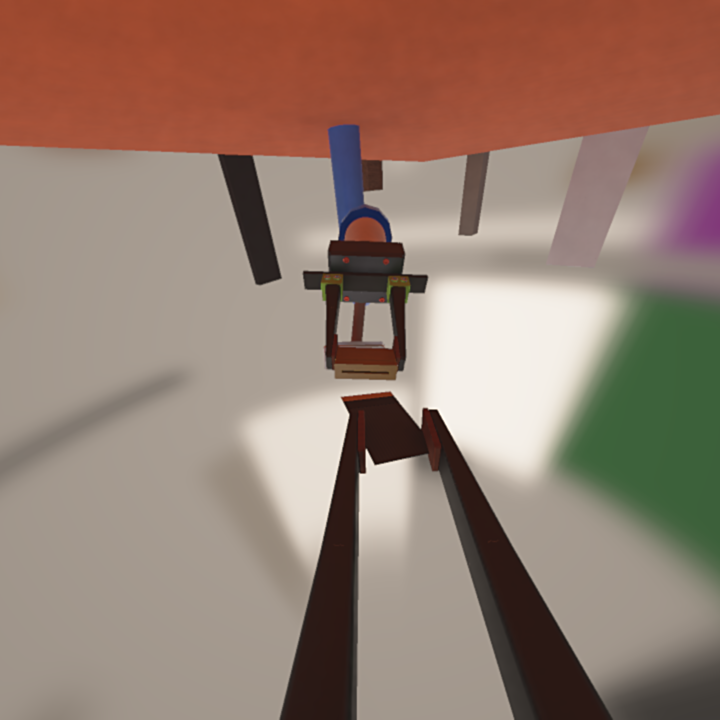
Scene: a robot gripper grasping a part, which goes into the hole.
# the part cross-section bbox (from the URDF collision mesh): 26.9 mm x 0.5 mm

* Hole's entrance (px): (365, 372)
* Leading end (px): (366, 394)
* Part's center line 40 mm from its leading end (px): (405, 454)
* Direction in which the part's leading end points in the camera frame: [-0.34, -0.45, 0.83]
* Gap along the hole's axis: 2.45 cm
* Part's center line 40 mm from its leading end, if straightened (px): (368, 460)
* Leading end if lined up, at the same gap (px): (366, 397)
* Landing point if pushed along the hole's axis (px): (365, 368)

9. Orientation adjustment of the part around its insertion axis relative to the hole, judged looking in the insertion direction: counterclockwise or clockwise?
counterclockwise

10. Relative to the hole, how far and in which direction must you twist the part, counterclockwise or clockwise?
Twist it 5° counterclockwise.

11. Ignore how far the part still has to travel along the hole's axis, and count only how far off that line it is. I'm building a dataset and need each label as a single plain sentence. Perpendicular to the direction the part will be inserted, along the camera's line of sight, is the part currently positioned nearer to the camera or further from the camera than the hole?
It is positioned nearer to the camera.

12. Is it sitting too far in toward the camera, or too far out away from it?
Too far in toward the camera

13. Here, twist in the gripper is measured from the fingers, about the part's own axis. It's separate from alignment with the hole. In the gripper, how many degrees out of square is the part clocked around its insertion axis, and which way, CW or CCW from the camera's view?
11° CW

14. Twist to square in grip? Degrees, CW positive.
-11°
